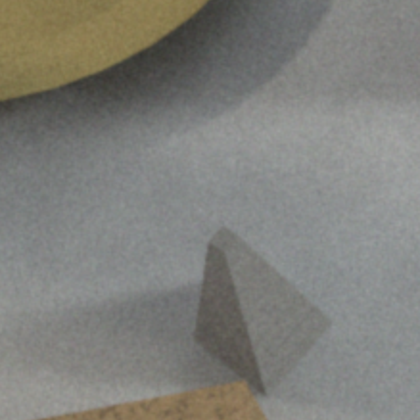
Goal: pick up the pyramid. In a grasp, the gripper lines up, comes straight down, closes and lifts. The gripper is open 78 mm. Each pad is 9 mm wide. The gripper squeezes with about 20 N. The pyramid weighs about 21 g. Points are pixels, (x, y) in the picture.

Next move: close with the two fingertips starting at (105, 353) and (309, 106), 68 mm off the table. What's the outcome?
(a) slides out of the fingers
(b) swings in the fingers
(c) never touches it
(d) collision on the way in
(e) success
c
